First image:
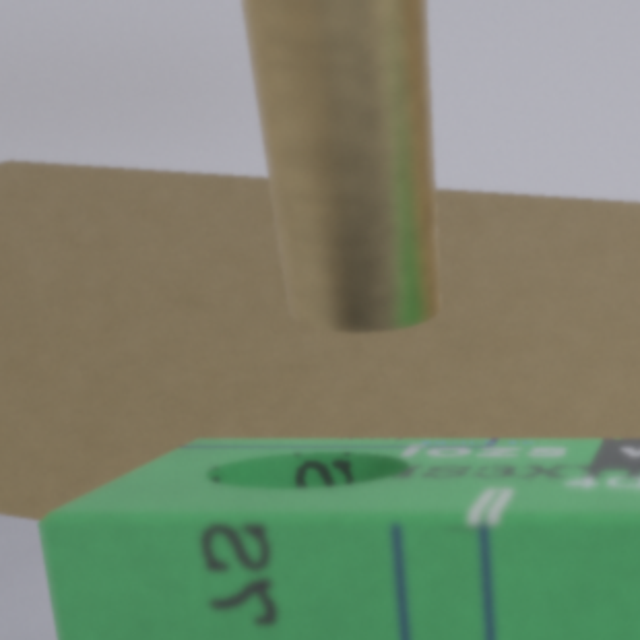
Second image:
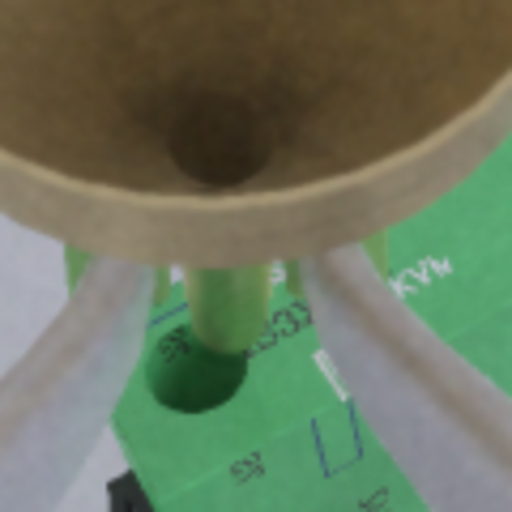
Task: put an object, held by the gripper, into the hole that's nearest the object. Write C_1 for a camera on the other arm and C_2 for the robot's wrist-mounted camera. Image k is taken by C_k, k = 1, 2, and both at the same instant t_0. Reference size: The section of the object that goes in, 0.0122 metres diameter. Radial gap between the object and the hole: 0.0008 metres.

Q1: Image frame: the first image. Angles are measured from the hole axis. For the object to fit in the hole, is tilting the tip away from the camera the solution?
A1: No
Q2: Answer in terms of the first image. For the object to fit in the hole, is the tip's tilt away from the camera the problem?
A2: Yes
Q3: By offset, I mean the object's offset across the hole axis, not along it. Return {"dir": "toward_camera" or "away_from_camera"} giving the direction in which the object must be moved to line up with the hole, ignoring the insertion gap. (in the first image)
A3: {"dir": "away_from_camera"}
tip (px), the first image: (365, 307)
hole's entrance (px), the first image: (309, 469)
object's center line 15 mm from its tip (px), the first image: (341, 62)
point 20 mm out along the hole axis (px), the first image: (278, 165)
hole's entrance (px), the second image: (196, 366)
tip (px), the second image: (229, 316)
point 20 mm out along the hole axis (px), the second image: (167, 284)
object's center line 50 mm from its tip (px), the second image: (221, 129)
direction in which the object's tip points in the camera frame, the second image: [0.00, 0.50, 0.87]
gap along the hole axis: 11.2 mm
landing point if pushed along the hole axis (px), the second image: (242, 360)
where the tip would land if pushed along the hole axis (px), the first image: (380, 476)
